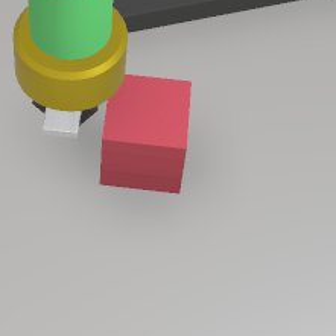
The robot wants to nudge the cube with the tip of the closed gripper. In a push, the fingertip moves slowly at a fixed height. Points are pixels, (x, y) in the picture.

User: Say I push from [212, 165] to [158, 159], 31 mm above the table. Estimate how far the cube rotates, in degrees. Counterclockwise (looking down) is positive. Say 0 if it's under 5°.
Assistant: -20
